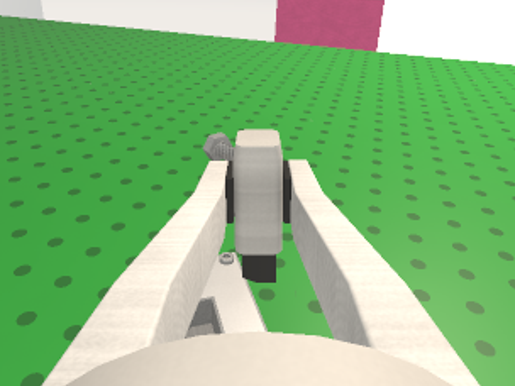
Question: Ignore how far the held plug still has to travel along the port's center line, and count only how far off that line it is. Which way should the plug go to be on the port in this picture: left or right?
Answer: left
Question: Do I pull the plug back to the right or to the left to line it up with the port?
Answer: left
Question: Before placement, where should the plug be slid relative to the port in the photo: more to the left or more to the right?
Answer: It should be slid more to the left.
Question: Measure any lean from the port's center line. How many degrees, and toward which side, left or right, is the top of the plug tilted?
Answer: 3 degrees, left
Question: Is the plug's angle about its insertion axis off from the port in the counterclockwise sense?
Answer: No.
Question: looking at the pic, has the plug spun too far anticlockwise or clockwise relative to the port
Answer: clockwise
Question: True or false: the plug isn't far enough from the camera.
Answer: False
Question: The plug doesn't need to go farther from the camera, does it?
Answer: No, it doesn't.
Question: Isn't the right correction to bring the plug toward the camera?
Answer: Yes
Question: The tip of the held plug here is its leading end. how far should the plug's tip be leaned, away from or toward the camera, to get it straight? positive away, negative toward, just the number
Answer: +6°
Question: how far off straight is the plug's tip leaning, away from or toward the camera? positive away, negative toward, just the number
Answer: -6°
